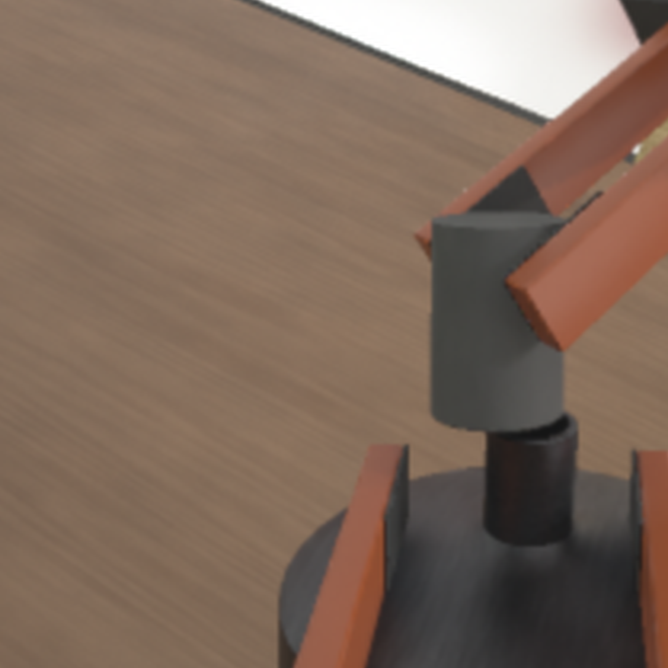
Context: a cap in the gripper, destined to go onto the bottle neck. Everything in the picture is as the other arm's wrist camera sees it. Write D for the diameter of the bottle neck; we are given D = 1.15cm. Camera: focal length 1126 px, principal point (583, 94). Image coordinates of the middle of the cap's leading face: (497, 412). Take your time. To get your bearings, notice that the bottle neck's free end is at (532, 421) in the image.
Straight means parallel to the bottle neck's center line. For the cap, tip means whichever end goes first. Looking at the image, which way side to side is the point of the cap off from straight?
Right

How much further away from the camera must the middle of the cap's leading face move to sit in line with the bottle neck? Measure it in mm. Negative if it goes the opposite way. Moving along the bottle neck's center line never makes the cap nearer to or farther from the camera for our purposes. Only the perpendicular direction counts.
1

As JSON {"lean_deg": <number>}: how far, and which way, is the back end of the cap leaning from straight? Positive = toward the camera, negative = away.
{"lean_deg": -7}

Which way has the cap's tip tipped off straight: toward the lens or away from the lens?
Toward the lens, by 7°.
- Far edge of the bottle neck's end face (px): (532, 403)
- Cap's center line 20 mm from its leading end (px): (497, 249)
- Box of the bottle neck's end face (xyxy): [486, 403, 578, 442]
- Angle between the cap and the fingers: 55 degrees
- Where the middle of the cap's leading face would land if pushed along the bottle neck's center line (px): (496, 424)
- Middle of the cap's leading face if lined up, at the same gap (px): (533, 410)
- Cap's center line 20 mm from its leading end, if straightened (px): (503, 253)
